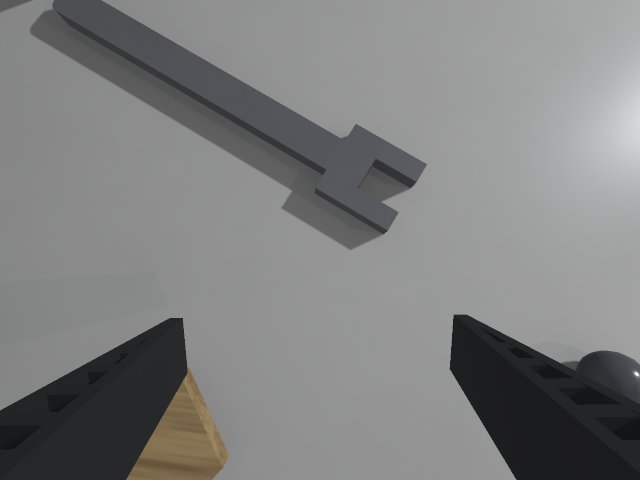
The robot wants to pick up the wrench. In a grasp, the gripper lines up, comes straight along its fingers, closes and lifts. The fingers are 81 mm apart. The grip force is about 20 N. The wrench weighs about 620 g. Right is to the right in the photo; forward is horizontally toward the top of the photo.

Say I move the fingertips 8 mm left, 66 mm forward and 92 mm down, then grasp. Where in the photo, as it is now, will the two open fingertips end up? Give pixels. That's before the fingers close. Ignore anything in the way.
(237, 208) and (372, 207)

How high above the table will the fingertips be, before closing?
6 mm

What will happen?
A finger hits the wrench on the way in.
